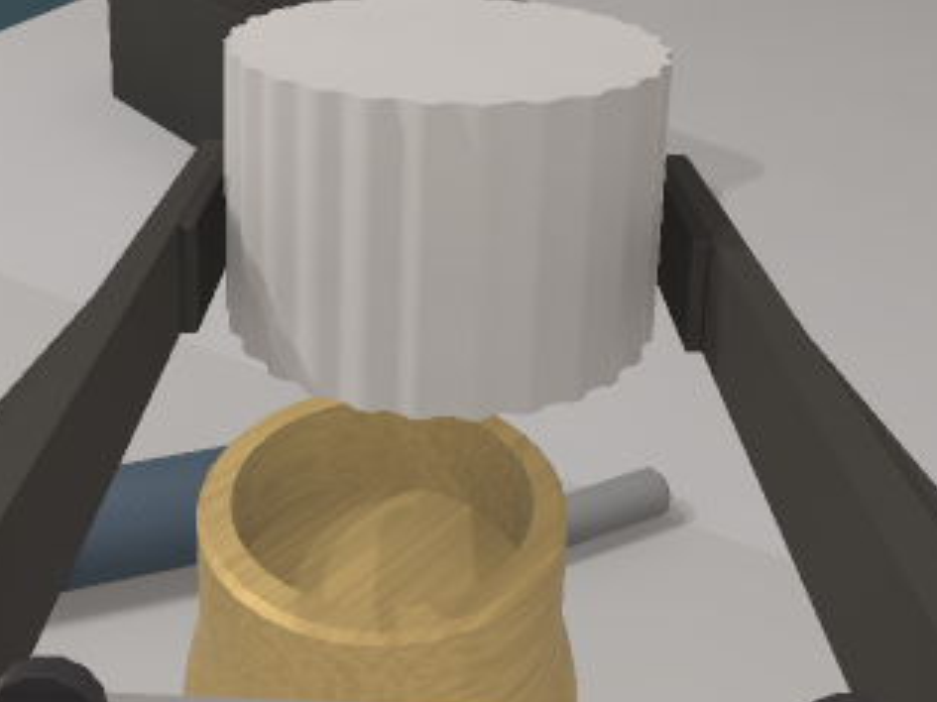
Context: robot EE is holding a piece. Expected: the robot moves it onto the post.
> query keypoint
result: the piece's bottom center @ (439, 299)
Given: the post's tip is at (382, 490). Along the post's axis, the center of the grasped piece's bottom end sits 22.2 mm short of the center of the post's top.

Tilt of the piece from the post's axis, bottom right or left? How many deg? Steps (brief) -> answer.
Bottom at (439, 299)
30 mm back along its center line: (446, 55)
If it were straight, that would be at (444, 58)
The difference has a component of 2.1 px right
At about 8.8 px/mm, that's 2.1 / 8.8 = 0.2 mm
Its top leans asin(0.2 / 30) = 0° that way
So: 0 degrees
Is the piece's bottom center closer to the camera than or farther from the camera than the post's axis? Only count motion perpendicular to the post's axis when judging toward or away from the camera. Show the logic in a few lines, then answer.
Bottom at (439, 299), post at (382, 490)
Gap along the axis ≈ 22.2 mm
Pushed straight on, it lands at (435, 461)
Its miss has a component of 30.1 px farther from the camera
Scale that way ≈ 5.46 px/mm
Offset = 30.1 / 5.46 = 5.5 mm
So: Farther
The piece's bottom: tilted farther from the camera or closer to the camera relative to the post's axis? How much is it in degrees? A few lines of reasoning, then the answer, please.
Bottom at (439, 299)
30 mm back along its center line: (446, 55)
If it were straight, that would be at (444, 58)
The difference has a component of 3.3 px farther from the camera
At about 2.61 px/mm, that's 3.3 / 2.61 = 1.3 mm
Its top leans asin(1.3 / 30) = 2° that way, so its bottom points closer to the camera
So: Closer, 2 degrees
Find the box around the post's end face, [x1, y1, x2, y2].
[204, 388, 560, 630]
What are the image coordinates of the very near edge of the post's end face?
(375, 631)
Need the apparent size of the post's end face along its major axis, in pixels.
356 px
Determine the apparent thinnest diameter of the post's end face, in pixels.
243 px
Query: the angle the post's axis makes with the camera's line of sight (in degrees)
52 degrees
